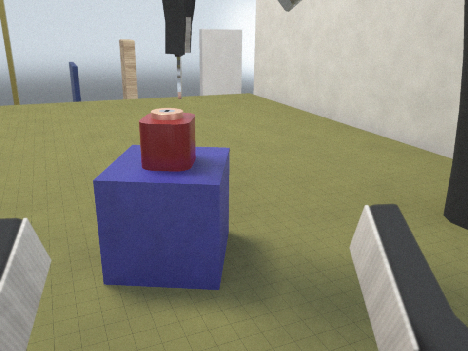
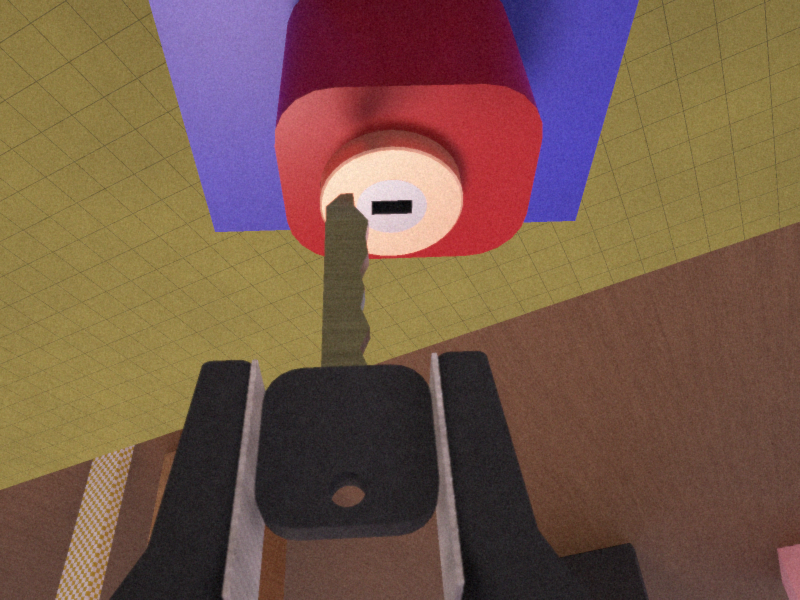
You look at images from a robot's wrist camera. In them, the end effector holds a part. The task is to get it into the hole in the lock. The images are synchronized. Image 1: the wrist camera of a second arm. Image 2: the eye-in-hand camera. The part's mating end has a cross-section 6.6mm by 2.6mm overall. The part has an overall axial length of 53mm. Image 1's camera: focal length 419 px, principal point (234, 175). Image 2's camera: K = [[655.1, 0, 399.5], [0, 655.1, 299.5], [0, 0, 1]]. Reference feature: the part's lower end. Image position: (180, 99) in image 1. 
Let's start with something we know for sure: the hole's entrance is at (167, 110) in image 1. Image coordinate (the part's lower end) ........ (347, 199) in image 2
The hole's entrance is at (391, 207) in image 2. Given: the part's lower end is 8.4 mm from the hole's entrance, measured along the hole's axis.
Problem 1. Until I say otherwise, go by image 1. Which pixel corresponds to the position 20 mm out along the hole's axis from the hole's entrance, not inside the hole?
(166, 85)

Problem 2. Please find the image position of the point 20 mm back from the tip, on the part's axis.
(179, 73)

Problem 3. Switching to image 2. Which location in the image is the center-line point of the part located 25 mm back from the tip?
(347, 322)

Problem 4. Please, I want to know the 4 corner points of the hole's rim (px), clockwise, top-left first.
(371, 200), (412, 199), (412, 213), (371, 214)

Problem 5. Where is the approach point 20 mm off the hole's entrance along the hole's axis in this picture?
(397, 291)

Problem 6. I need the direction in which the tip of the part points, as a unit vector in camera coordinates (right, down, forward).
[-0.05, -0.76, 0.64]

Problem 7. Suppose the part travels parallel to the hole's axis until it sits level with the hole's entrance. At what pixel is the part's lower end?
(347, 166)

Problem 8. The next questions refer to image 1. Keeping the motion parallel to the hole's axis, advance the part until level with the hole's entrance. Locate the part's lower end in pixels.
(180, 109)

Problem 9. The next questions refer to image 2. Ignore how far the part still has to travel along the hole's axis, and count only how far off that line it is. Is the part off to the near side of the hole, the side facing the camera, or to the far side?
near

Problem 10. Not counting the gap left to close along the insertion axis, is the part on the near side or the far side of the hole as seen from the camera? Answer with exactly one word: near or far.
near

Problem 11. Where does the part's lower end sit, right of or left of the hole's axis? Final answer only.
Left

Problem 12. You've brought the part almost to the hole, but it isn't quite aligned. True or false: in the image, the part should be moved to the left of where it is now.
False

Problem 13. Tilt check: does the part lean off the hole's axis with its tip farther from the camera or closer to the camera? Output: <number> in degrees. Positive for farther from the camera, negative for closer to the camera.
0

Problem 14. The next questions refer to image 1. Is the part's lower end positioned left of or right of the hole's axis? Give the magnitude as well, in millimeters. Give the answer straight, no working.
10.7 mm right

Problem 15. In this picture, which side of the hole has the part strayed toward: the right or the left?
It has strayed toward the right.
